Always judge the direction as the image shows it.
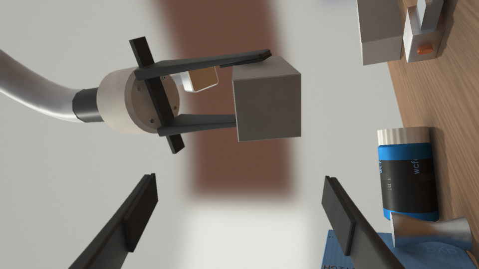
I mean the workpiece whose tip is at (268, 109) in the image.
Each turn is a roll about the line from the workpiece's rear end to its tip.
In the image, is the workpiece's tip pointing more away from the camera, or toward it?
toward
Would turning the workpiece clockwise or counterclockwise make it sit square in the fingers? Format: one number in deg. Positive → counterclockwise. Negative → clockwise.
9.0
